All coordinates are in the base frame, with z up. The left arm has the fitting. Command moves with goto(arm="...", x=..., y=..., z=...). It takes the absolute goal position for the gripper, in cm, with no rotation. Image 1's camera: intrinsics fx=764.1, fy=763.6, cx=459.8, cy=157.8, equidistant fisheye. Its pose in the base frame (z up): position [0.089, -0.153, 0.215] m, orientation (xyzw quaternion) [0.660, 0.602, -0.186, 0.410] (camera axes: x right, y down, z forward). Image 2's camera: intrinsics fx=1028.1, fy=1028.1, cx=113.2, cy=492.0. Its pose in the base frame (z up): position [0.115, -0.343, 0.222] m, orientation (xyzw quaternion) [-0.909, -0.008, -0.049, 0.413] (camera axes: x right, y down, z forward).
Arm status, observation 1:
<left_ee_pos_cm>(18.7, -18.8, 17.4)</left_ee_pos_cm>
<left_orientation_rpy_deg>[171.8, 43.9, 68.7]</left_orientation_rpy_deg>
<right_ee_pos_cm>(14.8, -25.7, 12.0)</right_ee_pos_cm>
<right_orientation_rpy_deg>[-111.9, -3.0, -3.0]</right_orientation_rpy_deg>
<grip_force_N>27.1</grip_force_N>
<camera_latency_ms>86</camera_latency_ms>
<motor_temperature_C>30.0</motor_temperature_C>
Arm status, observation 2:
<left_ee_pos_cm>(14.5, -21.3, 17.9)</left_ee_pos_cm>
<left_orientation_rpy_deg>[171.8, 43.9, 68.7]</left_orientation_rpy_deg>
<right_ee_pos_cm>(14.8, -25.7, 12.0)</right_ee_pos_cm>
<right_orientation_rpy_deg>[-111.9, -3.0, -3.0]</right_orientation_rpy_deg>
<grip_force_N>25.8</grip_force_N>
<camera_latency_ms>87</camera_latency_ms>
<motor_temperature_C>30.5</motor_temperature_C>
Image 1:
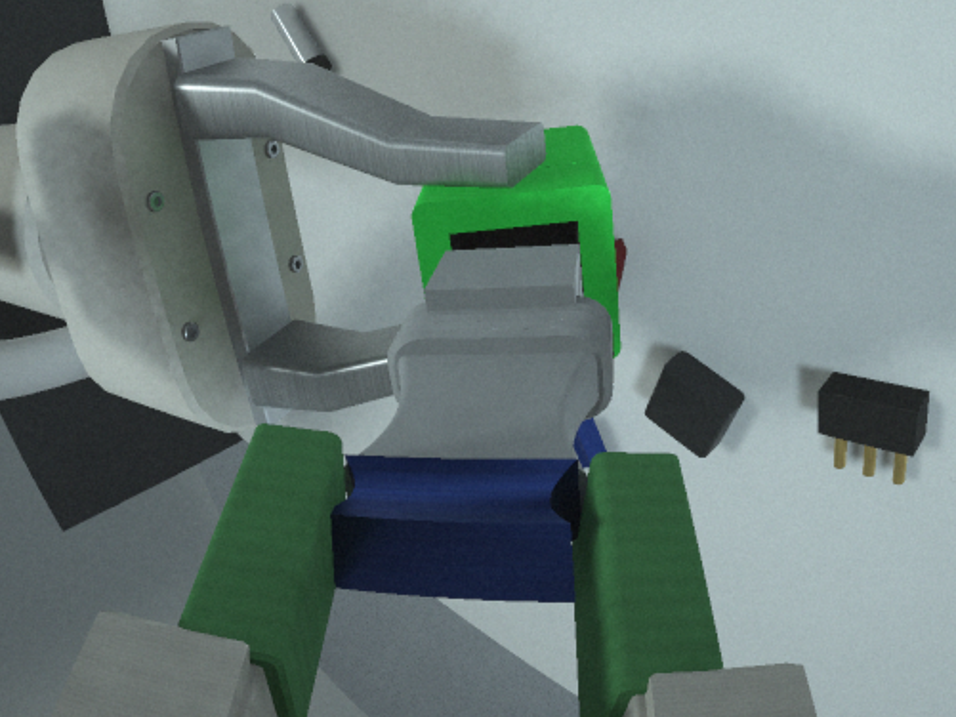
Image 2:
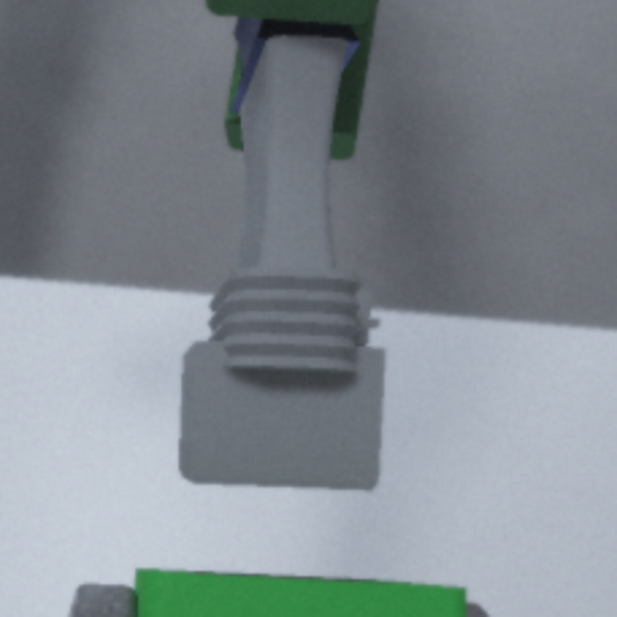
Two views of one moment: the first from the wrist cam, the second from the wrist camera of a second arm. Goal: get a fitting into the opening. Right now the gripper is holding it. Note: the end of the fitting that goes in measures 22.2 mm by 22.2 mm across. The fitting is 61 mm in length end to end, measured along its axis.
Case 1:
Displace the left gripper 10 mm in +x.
goto(arm="left", x=15.5, y=-21.3, z=17.9)
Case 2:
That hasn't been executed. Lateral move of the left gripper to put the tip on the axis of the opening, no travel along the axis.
goto(arm="left", x=14.7, y=-21.3, z=17.9)
